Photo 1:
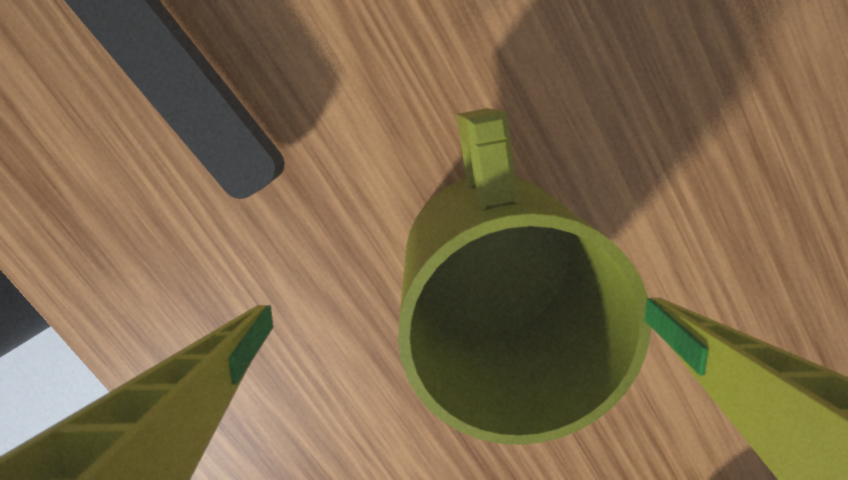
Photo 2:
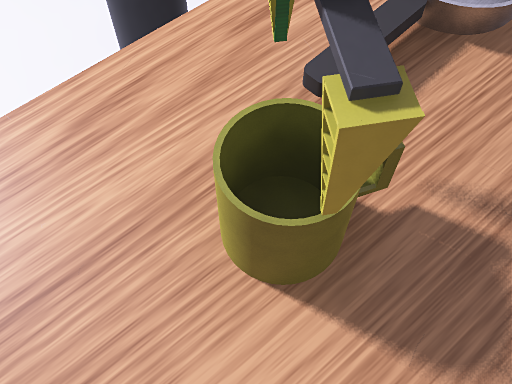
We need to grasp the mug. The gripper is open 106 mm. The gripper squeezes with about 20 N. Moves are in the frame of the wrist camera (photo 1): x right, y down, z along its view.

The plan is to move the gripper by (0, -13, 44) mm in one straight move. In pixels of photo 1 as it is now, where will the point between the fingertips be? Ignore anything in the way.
(449, 261)

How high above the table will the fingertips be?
37 mm

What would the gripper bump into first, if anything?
The mug

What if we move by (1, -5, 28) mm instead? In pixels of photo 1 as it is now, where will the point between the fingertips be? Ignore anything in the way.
(457, 285)

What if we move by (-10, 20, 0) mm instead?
(423, 383)

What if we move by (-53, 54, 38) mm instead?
(306, 447)

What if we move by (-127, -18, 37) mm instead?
(98, 247)

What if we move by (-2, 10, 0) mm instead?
(451, 348)

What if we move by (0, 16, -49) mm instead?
(477, 440)

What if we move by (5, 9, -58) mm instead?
(513, 414)

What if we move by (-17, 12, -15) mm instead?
(395, 369)
